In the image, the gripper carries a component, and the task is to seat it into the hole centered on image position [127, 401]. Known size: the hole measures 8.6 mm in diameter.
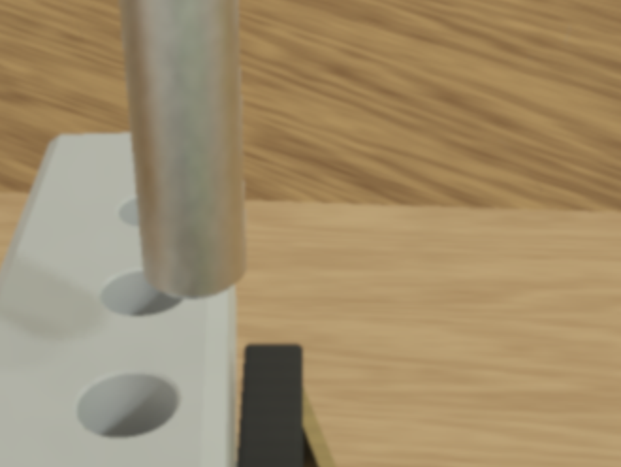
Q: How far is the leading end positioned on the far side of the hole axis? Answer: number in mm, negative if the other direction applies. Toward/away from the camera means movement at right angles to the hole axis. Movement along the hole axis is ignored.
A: 0
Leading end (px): (195, 276)
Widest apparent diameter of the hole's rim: 102 px
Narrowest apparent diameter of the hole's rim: 63 px
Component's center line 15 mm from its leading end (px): (185, 105)
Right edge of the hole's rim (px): (177, 396)
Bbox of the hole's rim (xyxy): [76, 370, 177, 435]
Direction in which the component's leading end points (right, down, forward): [0.00, 0.88, 0.47]
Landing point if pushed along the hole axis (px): (202, 391)
